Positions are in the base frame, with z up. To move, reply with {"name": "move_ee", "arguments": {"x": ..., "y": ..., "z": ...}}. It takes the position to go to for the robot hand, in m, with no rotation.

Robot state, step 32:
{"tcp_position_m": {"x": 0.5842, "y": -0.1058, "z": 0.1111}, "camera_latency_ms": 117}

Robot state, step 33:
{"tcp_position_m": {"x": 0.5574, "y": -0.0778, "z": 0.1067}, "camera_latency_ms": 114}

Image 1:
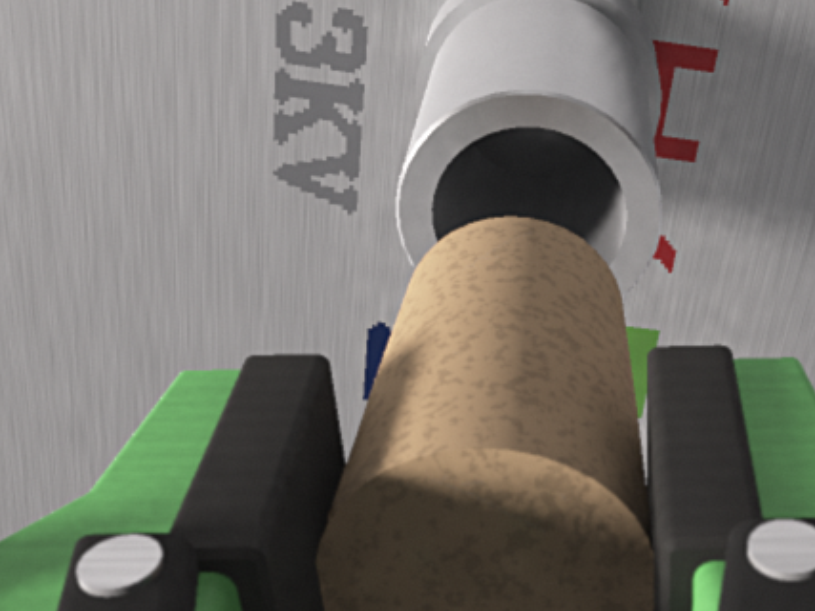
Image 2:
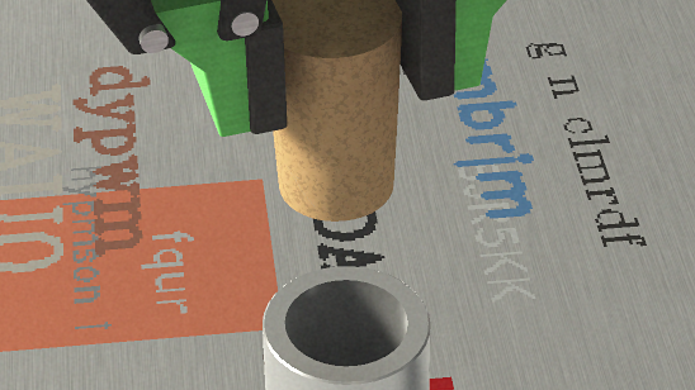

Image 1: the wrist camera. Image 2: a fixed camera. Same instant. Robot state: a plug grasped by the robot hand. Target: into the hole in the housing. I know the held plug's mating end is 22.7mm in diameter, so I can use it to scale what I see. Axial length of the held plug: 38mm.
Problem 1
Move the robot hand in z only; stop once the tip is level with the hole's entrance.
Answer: {"name": "move_ee", "arguments": {"x": 0.5574, "y": -0.0778, "z": 0.0758}}
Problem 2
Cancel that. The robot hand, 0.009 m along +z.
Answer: {"name": "move_ee", "arguments": {"x": 0.5574, "y": -0.0778, "z": 0.1157}}
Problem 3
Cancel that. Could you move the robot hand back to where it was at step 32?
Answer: {"name": "move_ee", "arguments": {"x": 0.5842, "y": -0.1058, "z": 0.1111}}
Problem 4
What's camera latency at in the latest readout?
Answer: 114 ms
